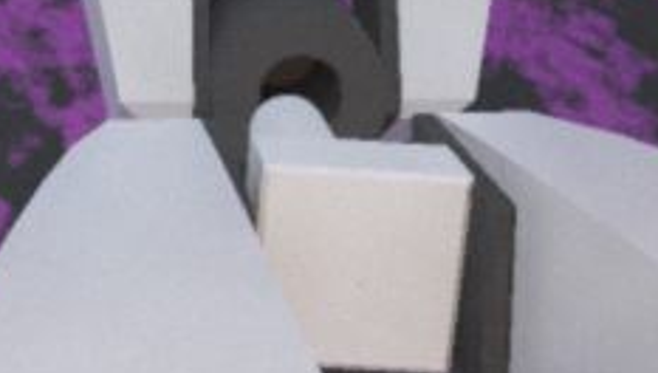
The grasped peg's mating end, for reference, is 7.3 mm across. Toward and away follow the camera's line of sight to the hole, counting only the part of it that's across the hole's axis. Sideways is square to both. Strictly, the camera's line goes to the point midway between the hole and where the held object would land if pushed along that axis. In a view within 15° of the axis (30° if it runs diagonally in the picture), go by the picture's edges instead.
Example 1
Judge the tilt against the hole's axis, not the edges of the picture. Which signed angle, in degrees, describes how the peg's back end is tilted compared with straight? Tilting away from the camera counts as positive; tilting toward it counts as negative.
-4°
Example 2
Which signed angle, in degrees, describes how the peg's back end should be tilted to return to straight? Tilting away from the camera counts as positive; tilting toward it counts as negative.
+4°
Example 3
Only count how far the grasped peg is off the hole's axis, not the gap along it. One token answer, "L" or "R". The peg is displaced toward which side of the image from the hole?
L
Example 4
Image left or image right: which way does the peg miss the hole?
Image left
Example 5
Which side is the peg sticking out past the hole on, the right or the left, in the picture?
left
